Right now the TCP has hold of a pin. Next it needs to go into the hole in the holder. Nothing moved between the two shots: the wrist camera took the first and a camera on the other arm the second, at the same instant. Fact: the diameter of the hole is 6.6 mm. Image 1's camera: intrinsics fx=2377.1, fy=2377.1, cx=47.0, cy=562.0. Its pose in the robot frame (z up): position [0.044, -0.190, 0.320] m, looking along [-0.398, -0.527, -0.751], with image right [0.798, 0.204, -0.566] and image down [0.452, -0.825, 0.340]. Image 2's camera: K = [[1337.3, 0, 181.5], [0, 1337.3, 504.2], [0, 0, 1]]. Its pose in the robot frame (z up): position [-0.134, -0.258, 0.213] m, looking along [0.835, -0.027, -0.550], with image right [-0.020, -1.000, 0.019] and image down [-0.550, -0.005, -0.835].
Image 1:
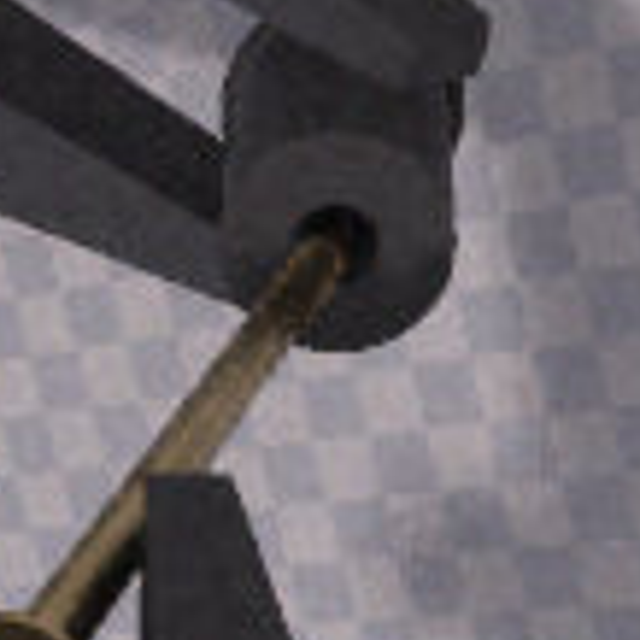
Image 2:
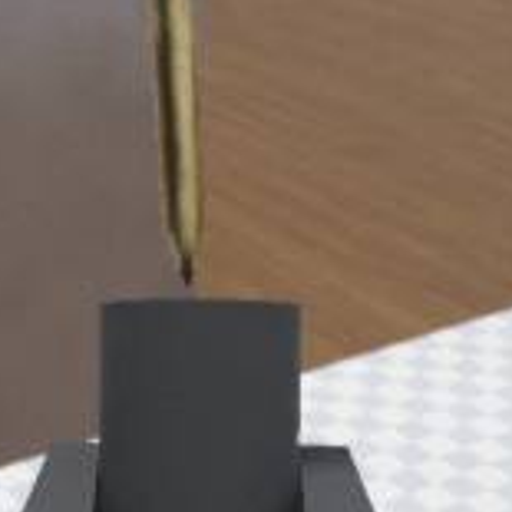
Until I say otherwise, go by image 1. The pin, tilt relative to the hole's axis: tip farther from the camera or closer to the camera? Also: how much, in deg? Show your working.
Tip at [334, 240]
50 mm back along its center line: [166, 474]
If it were straight, that would be at [321, 581]
The difference has a component of 90.6 px closer to the camera
At about 14.85 px/mm, that's 90.6 / 14.85 = 6.1 mm
Its back end leans asin(6.1 / 50) = 7° that way, so its tip points farther from the camera
Final answer: farther, 7 degrees
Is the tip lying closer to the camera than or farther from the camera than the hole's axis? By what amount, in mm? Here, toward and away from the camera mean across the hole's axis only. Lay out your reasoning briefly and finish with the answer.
Image 1: tip at [334, 240], hole at [336, 246]
Image 2: tip at [187, 285], hole at [200, 305]
Let g be the gap along the axis, d the offset away from image 1's camera, and s the offset to the right in image 1
s ≈ -0.1 mm
In image 1 it looks -0.4 mm out along the axis: 0.4 g + 0.92 d = -0.4
In image 2 it looks 1.8 mm out along the axis: 1.0 g - 0.02 d - 0.06 s = 1.8
Solving: g = 1.8 mm, d = -1.2 mm
Final answer: closer, 1.2 mm
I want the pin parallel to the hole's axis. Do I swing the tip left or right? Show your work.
Tip at [334, 240]
50 mm back along its center line: [166, 474]
If it were straight, that would be at [321, 581]
The difference has a component of 157.2 px left
At about 17.23 px/mm, that's 157.2 / 17.23 = 9.1 mm
Its back end leans asin(9.1 / 50) = 10° that way, so its tip points right
Final answer: left
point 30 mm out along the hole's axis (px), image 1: [329, 427]
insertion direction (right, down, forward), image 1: [0.12, -0.51, 0.85]
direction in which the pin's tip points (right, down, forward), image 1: [0.30, -0.39, 0.87]
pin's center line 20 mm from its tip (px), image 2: [173, 53]
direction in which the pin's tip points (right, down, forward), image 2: [0.06, 0.95, 0.29]
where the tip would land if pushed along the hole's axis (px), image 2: [187, 305]
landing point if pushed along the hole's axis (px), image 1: [335, 231]
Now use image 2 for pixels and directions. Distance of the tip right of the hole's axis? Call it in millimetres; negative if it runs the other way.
-1.2
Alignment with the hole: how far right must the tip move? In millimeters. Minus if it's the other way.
1.2
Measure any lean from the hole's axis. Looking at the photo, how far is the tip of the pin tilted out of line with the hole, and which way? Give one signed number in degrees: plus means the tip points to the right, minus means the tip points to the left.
4°
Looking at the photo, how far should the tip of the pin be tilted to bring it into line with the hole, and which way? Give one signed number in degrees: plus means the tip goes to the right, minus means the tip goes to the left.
-4°
